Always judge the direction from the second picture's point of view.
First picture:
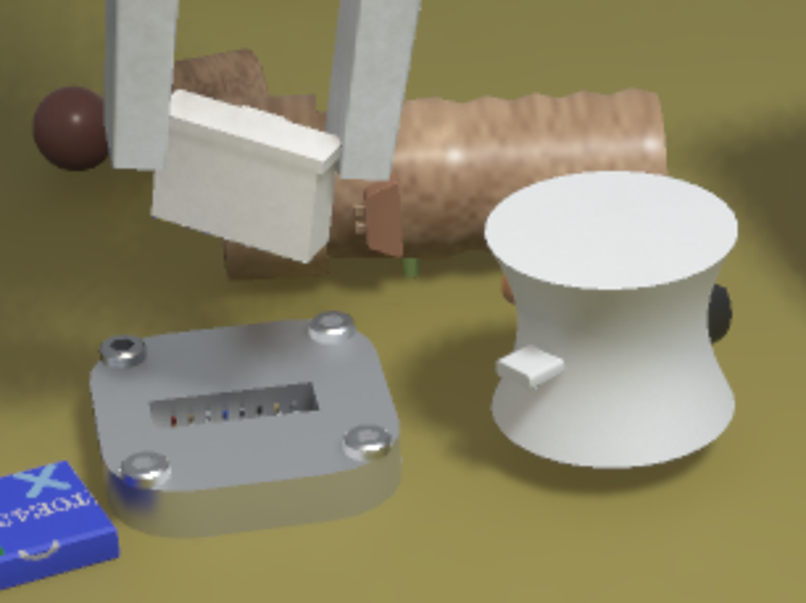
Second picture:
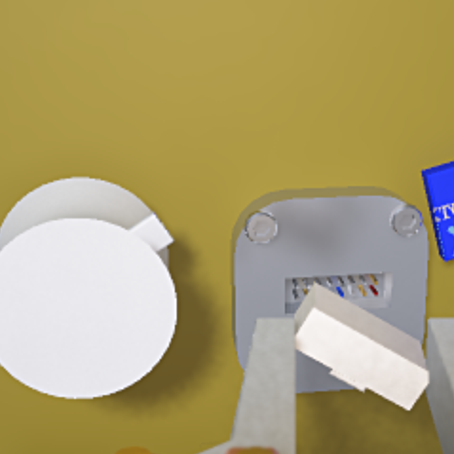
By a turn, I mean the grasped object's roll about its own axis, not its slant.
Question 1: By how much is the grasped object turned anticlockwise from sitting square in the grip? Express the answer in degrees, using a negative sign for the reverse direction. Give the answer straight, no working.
-30.5
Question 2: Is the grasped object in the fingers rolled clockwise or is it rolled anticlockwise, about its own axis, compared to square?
Clockwise
